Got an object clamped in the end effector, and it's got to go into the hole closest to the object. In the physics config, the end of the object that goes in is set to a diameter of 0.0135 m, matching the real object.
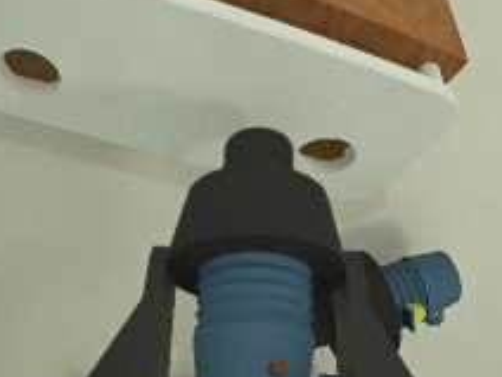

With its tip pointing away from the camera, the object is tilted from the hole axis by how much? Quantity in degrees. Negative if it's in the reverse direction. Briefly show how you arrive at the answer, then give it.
If it were straight, the object would be seen about 53° from end-on
It's seen about 53° from end-on
Its rear end leans 53 - 53 = 0°
Answer: 0

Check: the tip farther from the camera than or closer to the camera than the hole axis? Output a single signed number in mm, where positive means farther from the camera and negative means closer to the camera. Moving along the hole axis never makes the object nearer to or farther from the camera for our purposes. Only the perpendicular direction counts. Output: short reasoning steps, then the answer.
Tip at (259, 147), hole at (326, 156)
Gap along the axis ≈ 8.3 mm
Pushed straight in, it lands at (259, 115)
Its miss has a component of 43.2 px closer to the camera
Scale that way ≈ 2.85 px/mm
Offset = 43.2 / 2.85 = 15.2 mm
Answer: -15.2
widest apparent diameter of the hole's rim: 60 px
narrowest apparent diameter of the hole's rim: 35 px
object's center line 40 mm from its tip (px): (253, 351)
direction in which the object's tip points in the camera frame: [0.02, -0.78, 0.63]
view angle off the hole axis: 55°
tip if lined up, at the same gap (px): (328, 187)
